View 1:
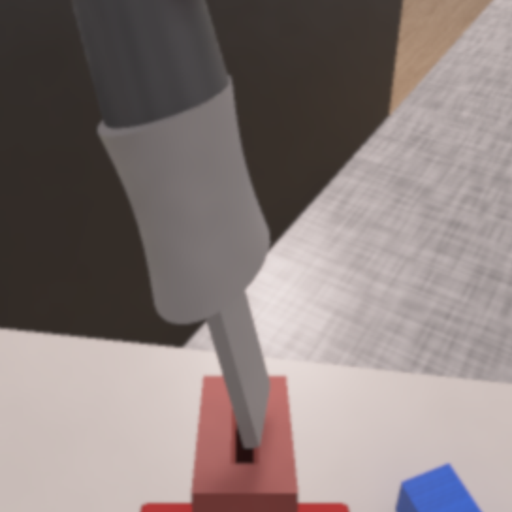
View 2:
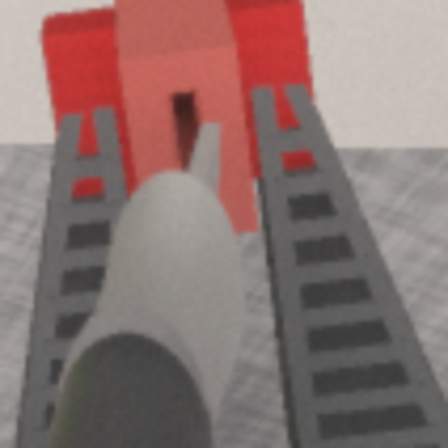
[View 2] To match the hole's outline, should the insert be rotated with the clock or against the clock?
against
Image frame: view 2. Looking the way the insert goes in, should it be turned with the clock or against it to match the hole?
Against it
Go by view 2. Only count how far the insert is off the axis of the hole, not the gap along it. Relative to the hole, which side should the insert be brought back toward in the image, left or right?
Left
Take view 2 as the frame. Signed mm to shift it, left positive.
1.6 mm
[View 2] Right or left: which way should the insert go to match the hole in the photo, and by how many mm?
Left, 1.6 mm
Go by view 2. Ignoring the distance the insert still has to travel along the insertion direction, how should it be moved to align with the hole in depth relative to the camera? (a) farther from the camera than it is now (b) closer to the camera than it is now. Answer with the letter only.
b
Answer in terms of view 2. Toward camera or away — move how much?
1.3 mm toward the camera.
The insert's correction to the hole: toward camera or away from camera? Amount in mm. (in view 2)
Toward camera, 1.3 mm.
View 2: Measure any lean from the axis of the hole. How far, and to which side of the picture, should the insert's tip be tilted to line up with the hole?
13° to the left
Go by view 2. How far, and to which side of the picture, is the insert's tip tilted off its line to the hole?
13° to the right
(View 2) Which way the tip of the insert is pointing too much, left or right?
It points too much to the right.
